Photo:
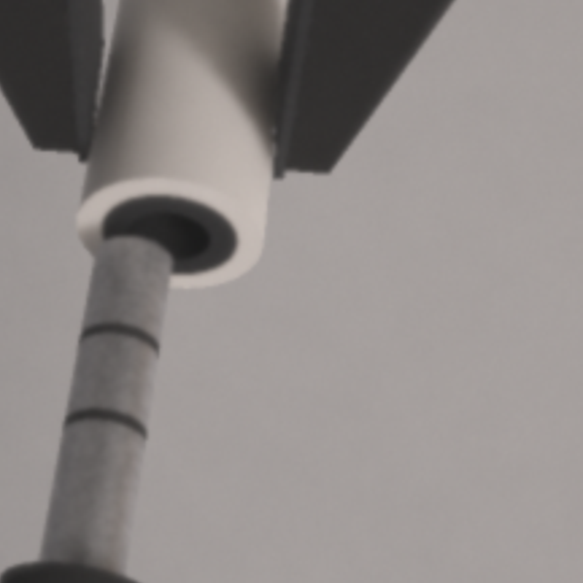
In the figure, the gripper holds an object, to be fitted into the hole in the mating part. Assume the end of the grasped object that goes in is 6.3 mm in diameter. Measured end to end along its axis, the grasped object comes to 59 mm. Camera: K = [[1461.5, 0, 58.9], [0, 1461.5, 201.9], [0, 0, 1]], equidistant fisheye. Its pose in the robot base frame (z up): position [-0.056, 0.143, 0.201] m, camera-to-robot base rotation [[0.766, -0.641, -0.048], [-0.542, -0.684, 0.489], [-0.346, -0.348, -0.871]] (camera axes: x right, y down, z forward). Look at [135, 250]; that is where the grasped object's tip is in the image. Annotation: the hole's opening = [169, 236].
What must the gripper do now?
Shift the object 2.6 mm to the right and 0.9 mm nearer to the camera. Then push it straight in.
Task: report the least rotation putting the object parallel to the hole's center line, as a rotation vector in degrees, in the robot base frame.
[0, 0, 0]
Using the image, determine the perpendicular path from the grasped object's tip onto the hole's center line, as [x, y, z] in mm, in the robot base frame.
[2.1, -1.8, -0.1]
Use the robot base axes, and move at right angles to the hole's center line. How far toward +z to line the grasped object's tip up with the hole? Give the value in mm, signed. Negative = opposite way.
-0.1
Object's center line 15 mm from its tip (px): [108, 411]
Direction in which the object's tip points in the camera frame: [0.16, -0.80, 0.58]
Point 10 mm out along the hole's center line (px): [153, 340]
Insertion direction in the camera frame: [0.16, -0.80, 0.58]
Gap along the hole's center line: 1.3 mm
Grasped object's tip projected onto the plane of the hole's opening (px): [137, 237]
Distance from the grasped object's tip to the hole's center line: 2.7 mm
